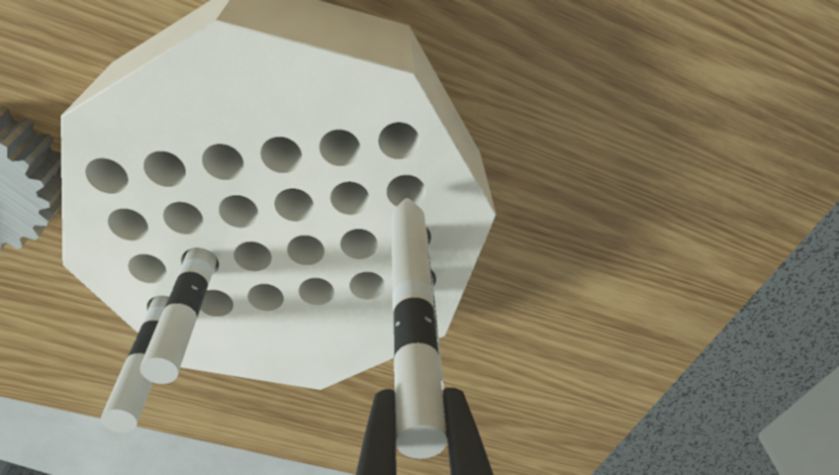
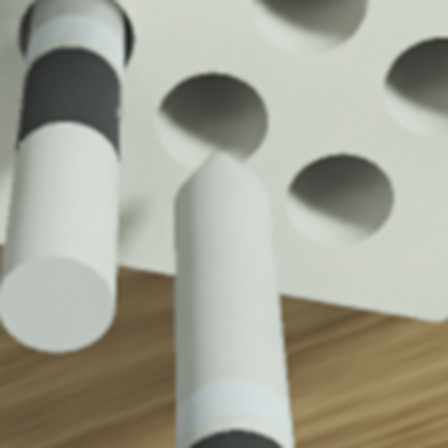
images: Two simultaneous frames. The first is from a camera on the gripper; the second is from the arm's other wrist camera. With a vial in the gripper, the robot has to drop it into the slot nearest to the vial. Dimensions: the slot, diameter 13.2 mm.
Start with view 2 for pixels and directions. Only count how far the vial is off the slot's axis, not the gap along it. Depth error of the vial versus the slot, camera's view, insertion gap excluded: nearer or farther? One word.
farther

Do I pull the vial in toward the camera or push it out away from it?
Pull it in toward the camera, 0.7 mm.

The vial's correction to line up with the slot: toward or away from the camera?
Toward
